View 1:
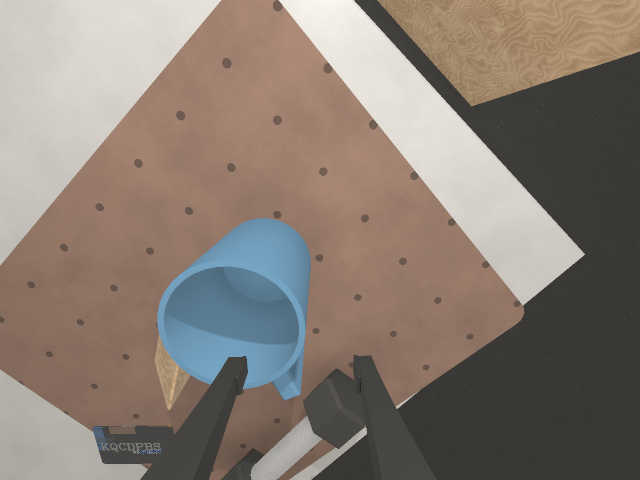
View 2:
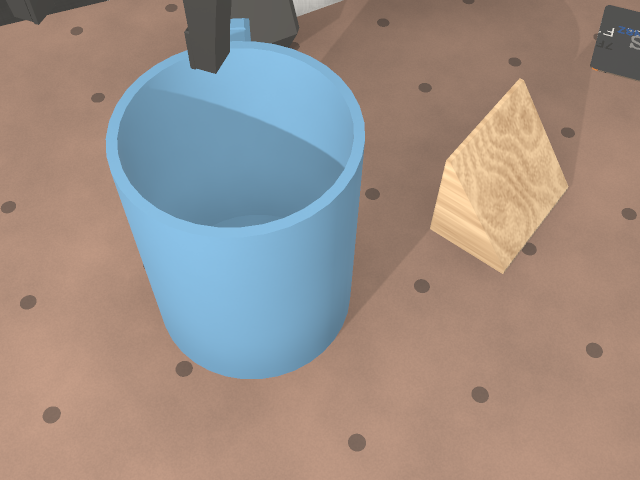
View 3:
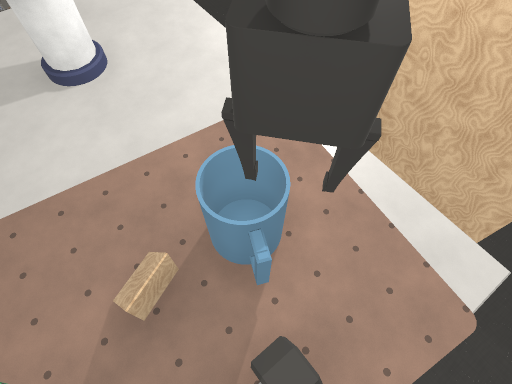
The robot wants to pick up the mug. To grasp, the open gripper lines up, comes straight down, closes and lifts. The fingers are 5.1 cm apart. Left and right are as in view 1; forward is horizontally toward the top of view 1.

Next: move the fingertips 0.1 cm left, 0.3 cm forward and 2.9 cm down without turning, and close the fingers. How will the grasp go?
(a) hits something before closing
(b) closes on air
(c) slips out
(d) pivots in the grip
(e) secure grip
e

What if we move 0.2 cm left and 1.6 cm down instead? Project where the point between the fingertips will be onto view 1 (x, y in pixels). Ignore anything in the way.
[298, 342]

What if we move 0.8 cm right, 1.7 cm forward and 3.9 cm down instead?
[317, 293]

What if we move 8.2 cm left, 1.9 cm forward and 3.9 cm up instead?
[43, 398]

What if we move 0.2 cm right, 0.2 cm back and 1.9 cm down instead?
[306, 342]

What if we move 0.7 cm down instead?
[301, 353]

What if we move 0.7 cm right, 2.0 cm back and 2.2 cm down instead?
[315, 365]

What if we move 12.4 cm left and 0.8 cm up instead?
[26, 375]

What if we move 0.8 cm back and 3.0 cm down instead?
[303, 339]
